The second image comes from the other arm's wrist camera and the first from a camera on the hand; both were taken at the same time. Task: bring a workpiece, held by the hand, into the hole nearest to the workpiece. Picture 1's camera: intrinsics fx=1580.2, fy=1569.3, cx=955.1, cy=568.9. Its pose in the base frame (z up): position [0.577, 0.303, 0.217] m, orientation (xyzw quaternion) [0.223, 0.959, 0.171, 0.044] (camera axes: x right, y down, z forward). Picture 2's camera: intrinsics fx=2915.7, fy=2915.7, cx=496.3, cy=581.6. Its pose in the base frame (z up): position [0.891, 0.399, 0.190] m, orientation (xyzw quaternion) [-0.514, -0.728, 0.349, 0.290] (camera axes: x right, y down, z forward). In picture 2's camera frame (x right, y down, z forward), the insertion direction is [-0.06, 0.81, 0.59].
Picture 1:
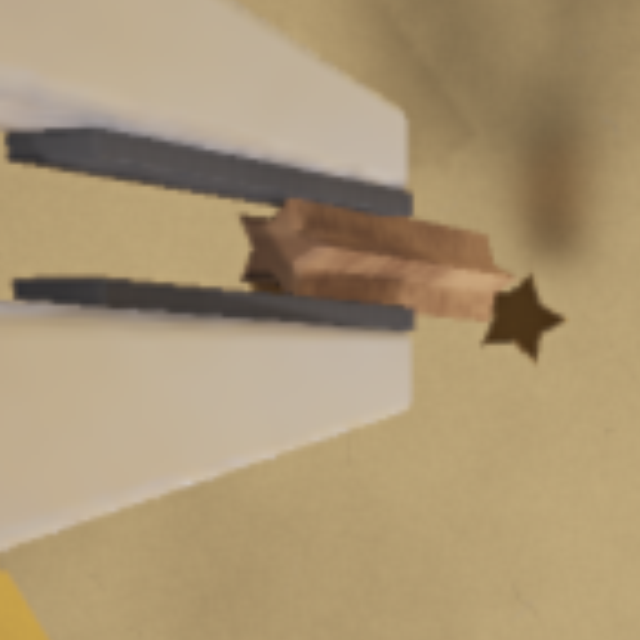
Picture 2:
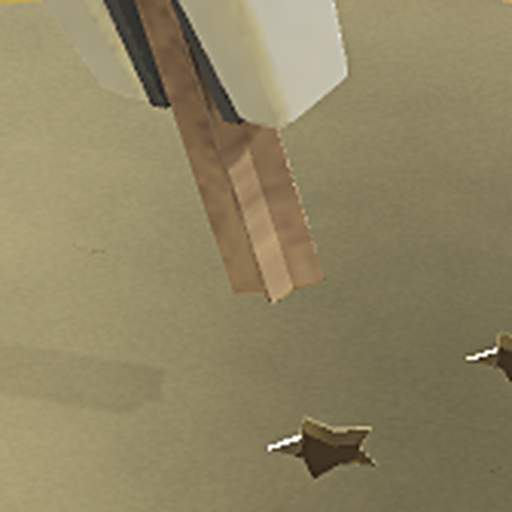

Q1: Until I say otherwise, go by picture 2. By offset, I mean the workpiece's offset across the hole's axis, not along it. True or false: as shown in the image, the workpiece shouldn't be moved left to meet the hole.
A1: True
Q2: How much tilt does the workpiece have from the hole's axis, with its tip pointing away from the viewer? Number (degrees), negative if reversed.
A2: -3
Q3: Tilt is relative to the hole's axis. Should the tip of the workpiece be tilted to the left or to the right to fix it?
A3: The tip should be tilted to the left.
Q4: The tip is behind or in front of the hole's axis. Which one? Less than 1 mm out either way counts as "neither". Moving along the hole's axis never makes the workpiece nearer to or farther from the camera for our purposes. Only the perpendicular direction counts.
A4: Behind
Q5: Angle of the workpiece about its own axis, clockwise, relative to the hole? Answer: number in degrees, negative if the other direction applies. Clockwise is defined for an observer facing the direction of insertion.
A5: -3
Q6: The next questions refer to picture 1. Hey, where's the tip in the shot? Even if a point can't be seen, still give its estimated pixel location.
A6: (477, 278)
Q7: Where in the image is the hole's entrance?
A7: (518, 318)
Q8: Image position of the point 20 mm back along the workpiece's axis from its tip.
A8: (383, 264)
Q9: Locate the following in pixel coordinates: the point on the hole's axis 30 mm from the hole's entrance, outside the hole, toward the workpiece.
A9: (444, 371)
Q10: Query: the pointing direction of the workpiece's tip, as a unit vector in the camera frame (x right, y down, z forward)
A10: [0.19, -0.10, 0.98]
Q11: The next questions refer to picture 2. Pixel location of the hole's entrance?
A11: (327, 446)
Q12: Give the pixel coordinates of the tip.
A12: (283, 283)
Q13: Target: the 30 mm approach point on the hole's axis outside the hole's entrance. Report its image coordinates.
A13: (336, 198)
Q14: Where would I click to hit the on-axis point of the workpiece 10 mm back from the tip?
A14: (256, 200)
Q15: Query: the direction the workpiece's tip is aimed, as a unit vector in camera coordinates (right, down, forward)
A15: [0.24, 0.80, 0.54]
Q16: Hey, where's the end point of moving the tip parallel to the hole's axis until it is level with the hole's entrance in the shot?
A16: (280, 414)
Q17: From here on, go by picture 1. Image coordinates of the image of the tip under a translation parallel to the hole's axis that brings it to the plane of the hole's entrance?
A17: (515, 256)
